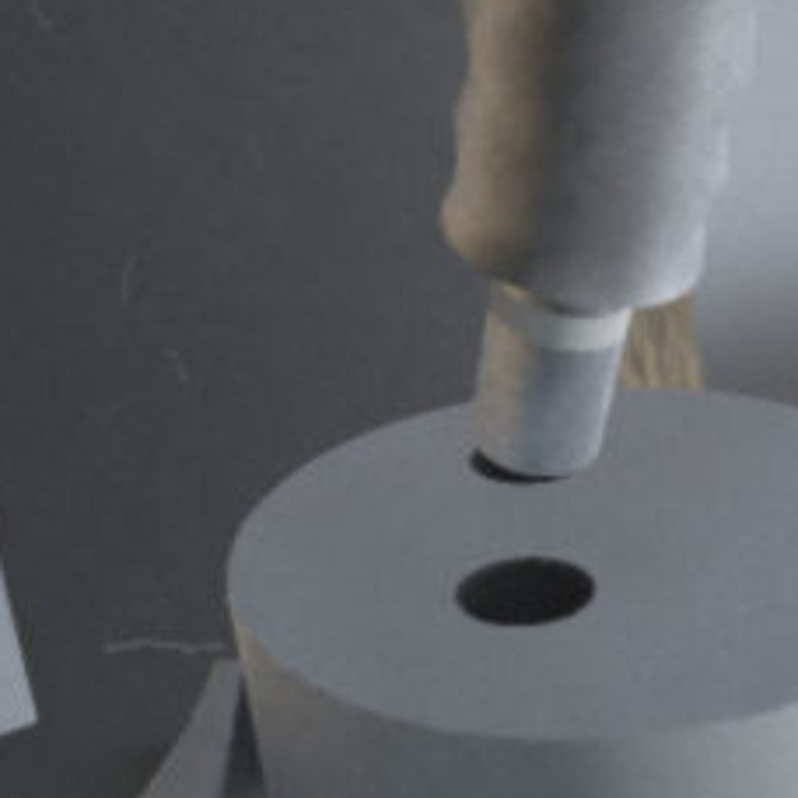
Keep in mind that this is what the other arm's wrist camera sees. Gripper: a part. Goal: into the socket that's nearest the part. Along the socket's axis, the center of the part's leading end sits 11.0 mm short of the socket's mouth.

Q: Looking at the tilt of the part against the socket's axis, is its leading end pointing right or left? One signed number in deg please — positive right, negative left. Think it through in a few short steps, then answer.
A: Leading end at [534, 438]
20 mm back along its center line: [589, 155]
If it were straight, that would be at [510, 126]
The difference has a component of 74.8 px right
At about 17.28 px/mm, that's 74.8 / 17.28 = 4.3 mm
Its rear end leans asin(4.3 / 20) = 12° that way, so its leading end points left
Answer: -12
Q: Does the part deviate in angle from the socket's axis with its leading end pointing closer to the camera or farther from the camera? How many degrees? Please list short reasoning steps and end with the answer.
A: If it were straight, the part would be seen about 65° from end-on
It's seen about 55° from end-on
Its rear end leans 65 - 55 = 10° closer to the camera, so its leading end points farther from the camera
Answer: Farther, 10°
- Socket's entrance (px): [525, 591]
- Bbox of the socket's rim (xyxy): [461, 560, 589, 624]
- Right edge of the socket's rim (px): [589, 586]
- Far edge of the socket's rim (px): [523, 560]
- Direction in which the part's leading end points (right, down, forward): [-0.24, 0.72, 0.65]
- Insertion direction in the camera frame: [0.00, 0.84, 0.55]
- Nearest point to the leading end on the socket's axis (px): [513, 443]
